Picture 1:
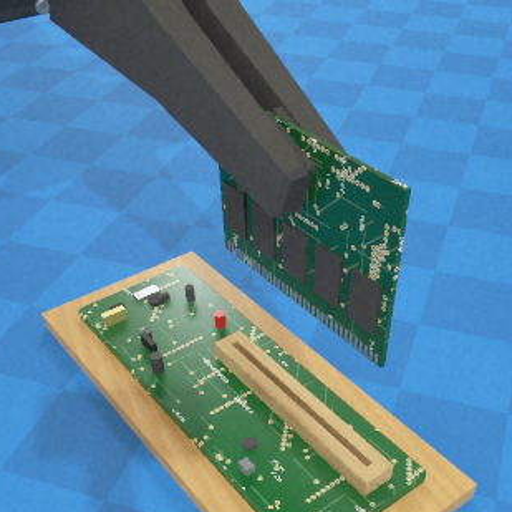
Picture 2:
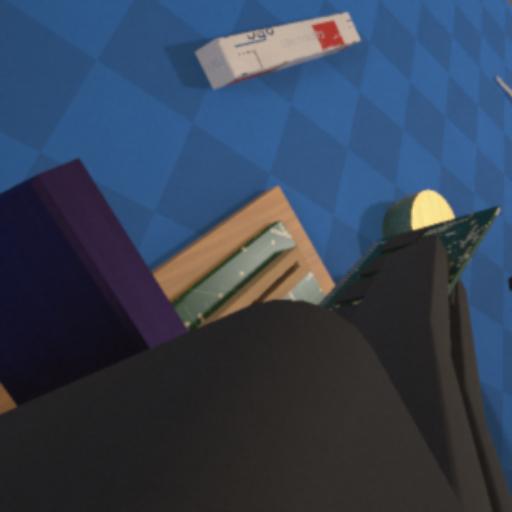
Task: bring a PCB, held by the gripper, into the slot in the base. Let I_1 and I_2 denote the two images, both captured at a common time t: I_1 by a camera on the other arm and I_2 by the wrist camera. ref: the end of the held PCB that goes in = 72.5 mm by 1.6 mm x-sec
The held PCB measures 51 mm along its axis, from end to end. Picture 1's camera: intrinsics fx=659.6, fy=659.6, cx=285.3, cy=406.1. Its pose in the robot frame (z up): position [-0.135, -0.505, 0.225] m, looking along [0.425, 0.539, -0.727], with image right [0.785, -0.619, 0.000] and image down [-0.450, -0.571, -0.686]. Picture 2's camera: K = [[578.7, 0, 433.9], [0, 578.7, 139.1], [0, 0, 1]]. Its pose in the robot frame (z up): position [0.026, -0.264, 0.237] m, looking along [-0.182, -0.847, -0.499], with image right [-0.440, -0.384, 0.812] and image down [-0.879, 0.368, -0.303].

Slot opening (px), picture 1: [295, 397]
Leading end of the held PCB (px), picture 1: [297, 301]
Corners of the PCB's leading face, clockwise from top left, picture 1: [227, 250], [231, 248], [380, 363], [376, 365]
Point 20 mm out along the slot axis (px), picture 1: [296, 354]
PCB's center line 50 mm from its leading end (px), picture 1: [299, 134]
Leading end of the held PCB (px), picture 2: [322, 302]
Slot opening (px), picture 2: [236, 322]
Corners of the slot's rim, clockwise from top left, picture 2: [152, 396], [296, 262], [298, 267], [156, 403]
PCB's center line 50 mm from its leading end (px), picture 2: [456, 272]
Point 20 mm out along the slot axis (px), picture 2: [275, 313]
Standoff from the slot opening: 41 mm
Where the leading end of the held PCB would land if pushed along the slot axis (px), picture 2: [236, 322]
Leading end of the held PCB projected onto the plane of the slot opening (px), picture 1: [295, 398]
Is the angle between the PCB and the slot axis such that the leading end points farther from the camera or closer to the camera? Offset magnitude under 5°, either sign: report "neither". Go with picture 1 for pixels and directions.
neither
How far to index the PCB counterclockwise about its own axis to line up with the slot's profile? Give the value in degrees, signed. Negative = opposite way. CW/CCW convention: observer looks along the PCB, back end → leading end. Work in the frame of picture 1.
0
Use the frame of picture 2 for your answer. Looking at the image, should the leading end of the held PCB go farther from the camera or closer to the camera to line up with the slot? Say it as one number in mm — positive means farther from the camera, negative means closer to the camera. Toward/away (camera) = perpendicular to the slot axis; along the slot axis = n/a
0
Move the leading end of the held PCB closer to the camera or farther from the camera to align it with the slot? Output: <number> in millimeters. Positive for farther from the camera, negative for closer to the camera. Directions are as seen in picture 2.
0
